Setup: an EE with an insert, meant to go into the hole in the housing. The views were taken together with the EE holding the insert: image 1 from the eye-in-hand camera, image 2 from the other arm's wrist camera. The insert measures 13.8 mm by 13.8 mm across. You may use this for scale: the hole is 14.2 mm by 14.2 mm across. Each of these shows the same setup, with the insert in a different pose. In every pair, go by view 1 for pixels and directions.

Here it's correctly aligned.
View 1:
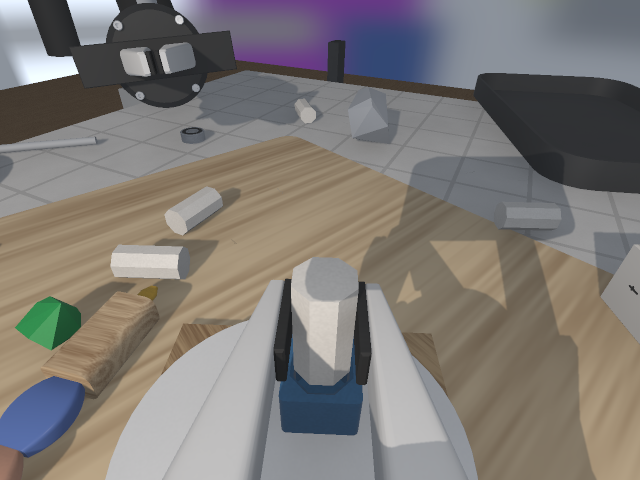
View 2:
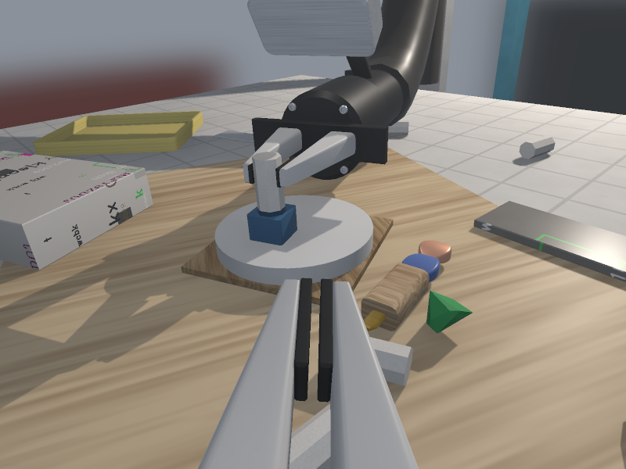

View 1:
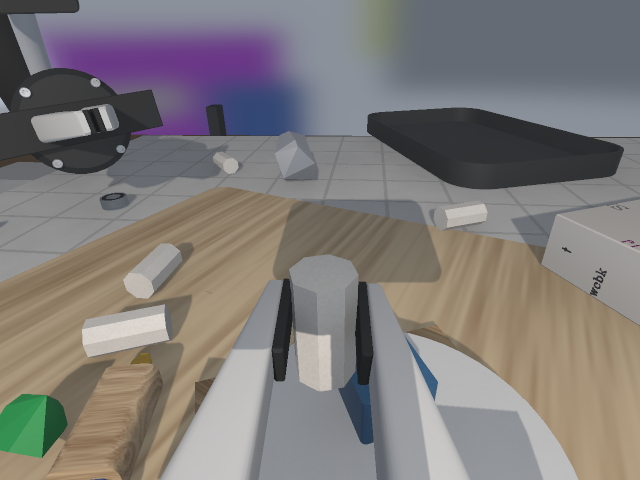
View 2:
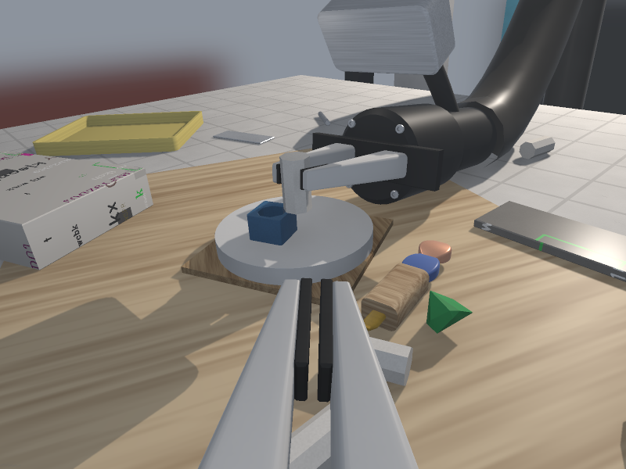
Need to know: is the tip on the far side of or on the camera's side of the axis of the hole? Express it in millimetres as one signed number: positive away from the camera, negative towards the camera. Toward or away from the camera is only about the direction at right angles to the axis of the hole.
-5.7
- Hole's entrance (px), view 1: (384, 364)

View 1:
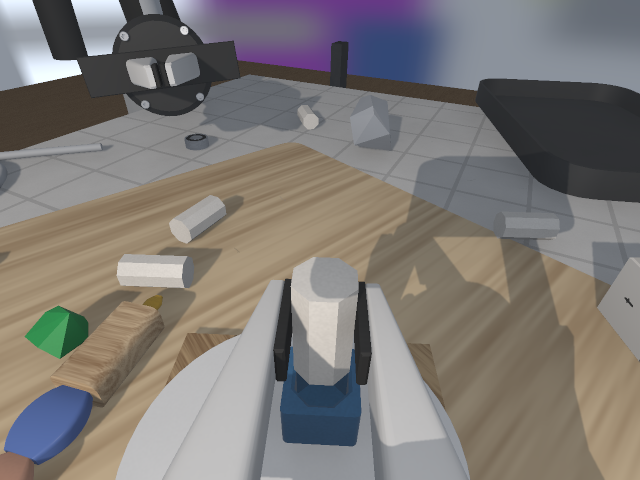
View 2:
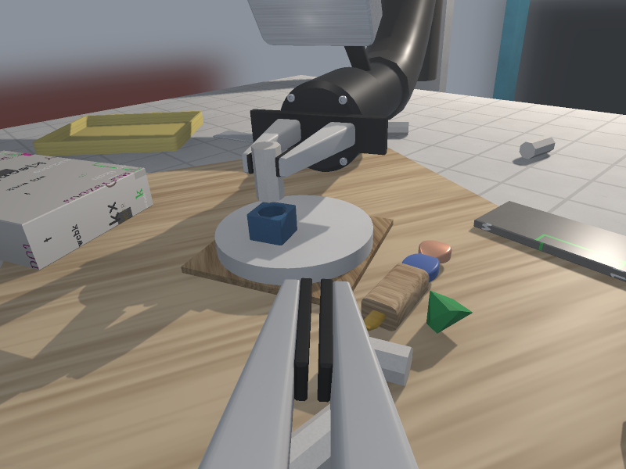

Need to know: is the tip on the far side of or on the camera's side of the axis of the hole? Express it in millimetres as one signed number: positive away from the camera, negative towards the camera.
0.1
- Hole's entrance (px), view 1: (321, 378)

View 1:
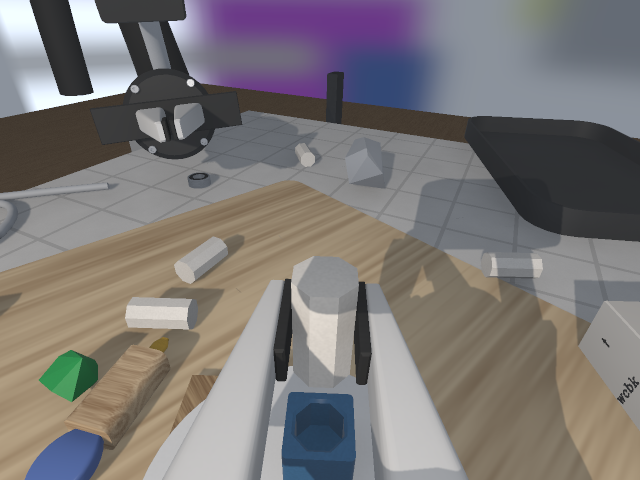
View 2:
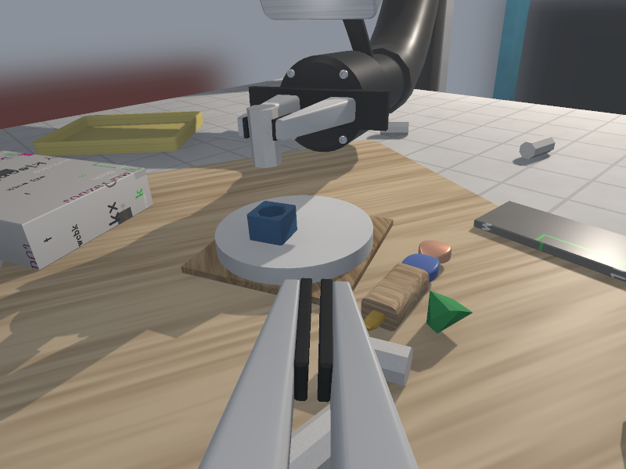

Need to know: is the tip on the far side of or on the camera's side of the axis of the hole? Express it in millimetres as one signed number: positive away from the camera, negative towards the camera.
-0.1
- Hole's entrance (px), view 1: (319, 423)

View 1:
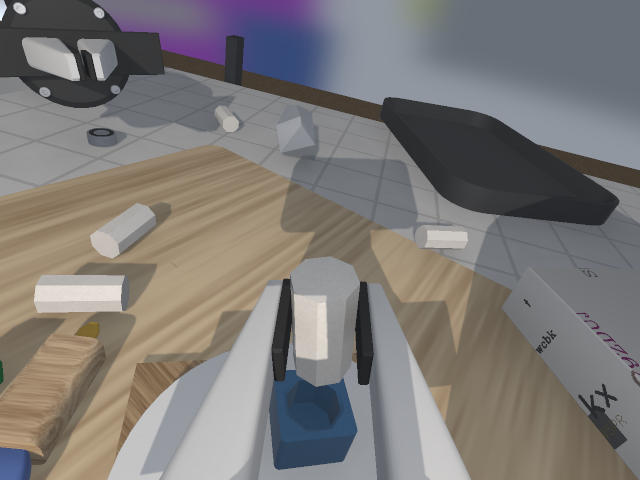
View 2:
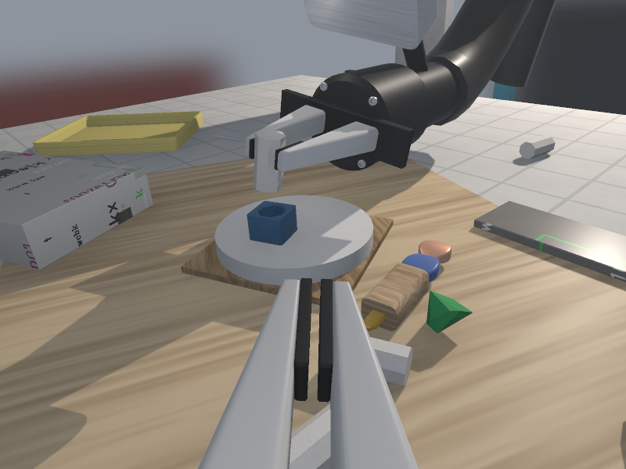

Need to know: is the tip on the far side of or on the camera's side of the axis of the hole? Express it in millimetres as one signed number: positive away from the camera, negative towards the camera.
1.9
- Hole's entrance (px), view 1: (314, 401)
